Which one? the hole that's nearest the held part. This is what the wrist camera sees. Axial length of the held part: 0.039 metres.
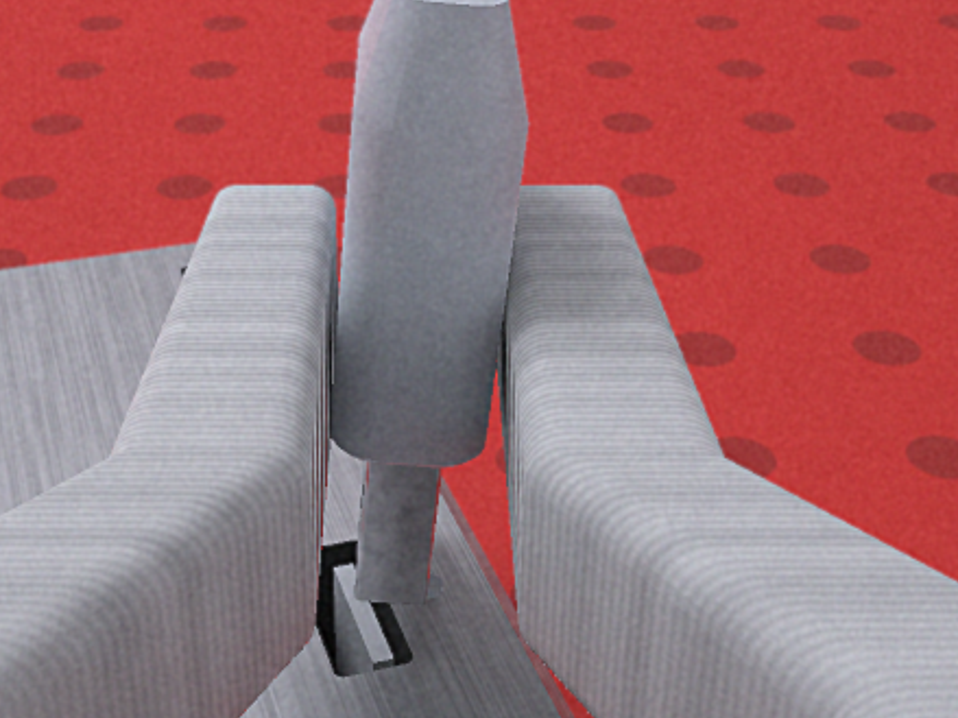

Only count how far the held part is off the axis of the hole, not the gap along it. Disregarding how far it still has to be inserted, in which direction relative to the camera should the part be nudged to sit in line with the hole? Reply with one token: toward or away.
toward

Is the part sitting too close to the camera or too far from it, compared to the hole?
Too far

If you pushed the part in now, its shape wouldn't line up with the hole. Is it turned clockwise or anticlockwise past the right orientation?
It's turned clockwise past it.

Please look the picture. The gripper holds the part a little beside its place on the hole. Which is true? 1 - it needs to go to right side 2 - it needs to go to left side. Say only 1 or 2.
2

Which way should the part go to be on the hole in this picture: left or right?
left

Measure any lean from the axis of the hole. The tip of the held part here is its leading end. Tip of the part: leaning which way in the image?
Left

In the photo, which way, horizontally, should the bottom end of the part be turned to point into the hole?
Right

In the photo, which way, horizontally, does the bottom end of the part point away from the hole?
Left
